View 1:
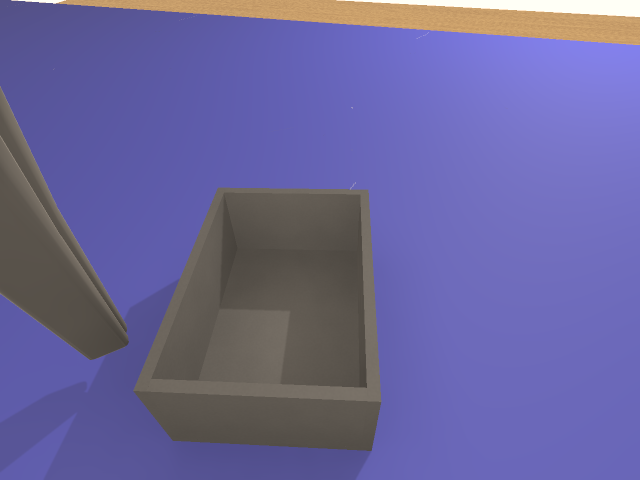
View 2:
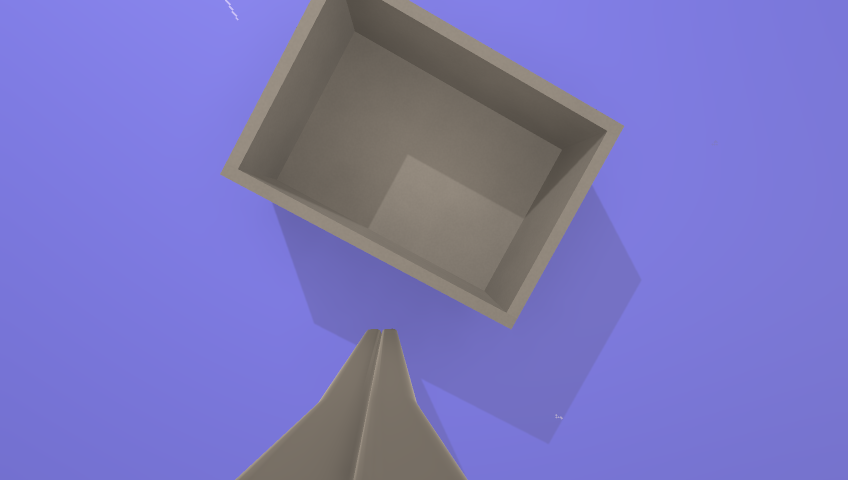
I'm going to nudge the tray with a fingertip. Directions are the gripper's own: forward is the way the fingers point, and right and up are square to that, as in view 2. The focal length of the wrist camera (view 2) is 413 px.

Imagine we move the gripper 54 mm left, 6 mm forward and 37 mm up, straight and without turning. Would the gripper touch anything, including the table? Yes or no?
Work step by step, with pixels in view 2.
Path of the gripper's tip: (382, 347) to (240, 250)
Height above the table: 14 mm to 10 mm
Nothing is in the way.
Answer: No
